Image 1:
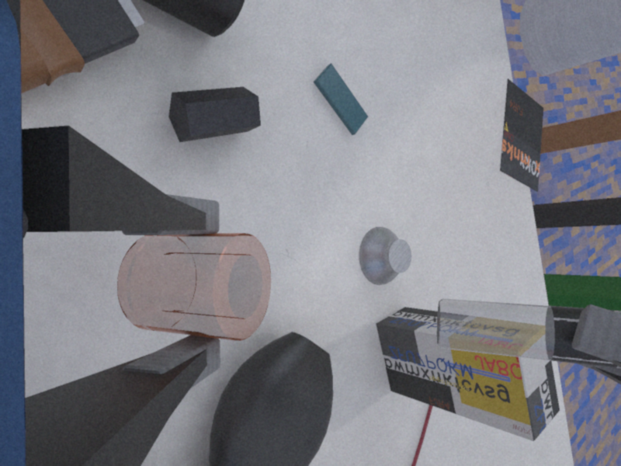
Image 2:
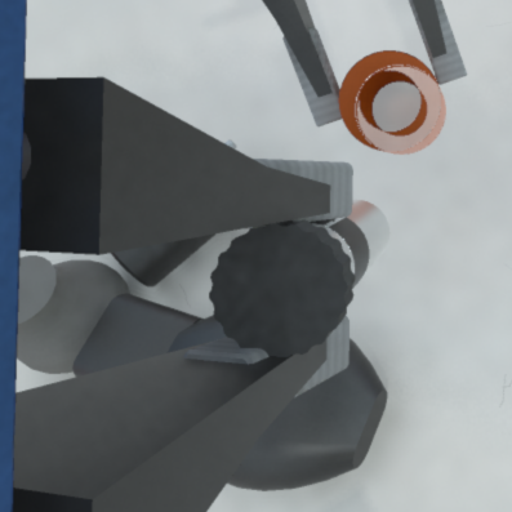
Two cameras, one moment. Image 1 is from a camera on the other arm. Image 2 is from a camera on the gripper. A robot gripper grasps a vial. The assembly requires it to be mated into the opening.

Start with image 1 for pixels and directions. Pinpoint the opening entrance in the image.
[246, 286]

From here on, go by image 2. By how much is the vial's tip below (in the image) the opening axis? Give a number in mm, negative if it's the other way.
+34.4

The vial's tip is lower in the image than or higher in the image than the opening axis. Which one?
lower

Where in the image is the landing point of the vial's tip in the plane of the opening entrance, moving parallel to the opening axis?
[385, 218]

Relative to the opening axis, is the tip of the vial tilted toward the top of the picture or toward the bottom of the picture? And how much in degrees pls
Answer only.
up, 3°

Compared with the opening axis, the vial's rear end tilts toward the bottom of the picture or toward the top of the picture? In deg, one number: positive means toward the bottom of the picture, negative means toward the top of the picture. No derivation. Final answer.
+3

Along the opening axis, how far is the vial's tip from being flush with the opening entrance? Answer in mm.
48.4 mm

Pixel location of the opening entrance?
[390, 100]

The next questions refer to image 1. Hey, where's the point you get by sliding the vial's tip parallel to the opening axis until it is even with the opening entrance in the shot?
[295, 310]

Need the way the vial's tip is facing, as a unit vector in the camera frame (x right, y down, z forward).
[-0.94, -0.02, 0.35]

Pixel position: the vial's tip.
[438, 322]

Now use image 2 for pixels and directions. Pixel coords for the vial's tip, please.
[356, 232]

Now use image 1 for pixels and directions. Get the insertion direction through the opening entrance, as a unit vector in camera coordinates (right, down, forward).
[-0.92, 0.00, 0.39]

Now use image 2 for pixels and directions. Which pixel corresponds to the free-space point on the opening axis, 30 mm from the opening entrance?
[375, 88]

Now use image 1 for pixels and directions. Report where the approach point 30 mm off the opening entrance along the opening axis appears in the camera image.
[348, 292]

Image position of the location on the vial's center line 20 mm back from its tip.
[510, 329]

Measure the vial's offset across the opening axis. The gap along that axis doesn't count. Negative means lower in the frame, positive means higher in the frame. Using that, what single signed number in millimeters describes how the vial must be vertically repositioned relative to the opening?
+6.5 mm

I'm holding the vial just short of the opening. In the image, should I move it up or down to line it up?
up
